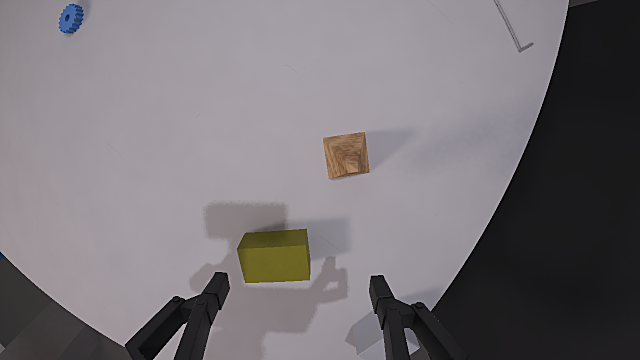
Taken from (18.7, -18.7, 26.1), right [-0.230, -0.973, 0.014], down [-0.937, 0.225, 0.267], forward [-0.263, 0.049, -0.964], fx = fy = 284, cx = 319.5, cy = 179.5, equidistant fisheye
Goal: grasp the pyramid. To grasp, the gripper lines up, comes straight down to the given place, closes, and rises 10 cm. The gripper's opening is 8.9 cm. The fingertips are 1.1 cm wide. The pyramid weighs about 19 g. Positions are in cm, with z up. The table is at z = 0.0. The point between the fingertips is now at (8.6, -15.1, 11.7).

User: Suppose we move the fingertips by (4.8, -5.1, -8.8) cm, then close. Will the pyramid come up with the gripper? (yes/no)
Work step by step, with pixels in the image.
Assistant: Open fingertips: (295, 161) and (399, 163)
Their height above the table: 3.0 cm
Way in: clear.
The fingers overlap it by 2.2 cm from their tips.
Width at the pads: 2.1 cm
Once gripped, the pads press on it about 20° from head-on.
Weight: about 19 g
Center of mass: (348, 158), 0.0 cm horizontally from the middle of where it's gripped
The pads can hold that.
Answer: yes

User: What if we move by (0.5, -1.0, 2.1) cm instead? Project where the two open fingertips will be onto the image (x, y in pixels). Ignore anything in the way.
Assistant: (231, 292) and (390, 293)

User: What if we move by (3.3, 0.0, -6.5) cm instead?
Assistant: (237, 199) and (348, 201)

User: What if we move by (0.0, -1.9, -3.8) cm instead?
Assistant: (266, 247) and (386, 247)

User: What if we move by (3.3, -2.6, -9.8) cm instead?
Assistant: (273, 181) and (372, 182)
